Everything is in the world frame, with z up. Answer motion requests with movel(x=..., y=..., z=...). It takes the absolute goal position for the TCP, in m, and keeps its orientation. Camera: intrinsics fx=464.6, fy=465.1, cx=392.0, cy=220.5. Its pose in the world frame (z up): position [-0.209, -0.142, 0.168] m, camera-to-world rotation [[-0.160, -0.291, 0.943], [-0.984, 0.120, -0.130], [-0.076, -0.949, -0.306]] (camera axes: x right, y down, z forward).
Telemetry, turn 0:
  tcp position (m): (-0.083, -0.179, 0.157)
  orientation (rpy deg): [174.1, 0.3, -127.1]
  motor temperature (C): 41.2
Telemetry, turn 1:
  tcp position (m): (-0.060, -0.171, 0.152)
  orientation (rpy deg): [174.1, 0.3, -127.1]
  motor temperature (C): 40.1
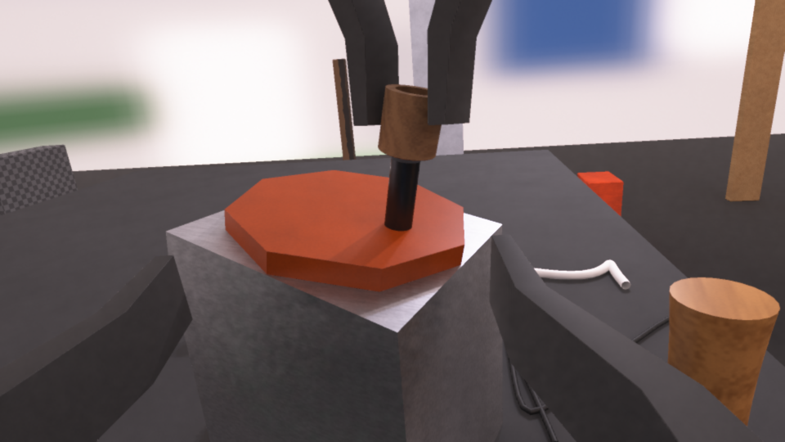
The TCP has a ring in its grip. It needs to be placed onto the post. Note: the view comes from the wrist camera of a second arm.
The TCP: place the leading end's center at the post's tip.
movel(x=-0.060, y=-0.171, z=0.150)
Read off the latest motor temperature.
40.1 C
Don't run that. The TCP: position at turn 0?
(-0.083, -0.179, 0.157)
